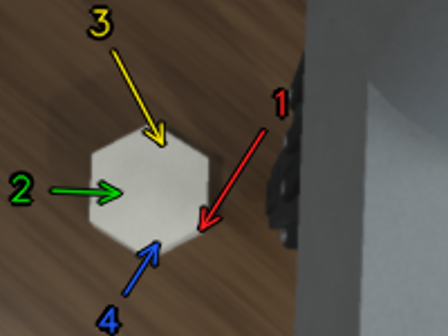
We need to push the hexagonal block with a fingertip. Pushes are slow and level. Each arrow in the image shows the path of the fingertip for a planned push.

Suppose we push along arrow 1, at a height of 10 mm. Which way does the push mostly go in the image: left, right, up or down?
down

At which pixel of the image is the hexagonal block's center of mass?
(149, 194)

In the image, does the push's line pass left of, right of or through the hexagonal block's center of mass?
Right of it

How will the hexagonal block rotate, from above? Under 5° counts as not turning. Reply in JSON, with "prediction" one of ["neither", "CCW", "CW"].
{"prediction": "CW"}
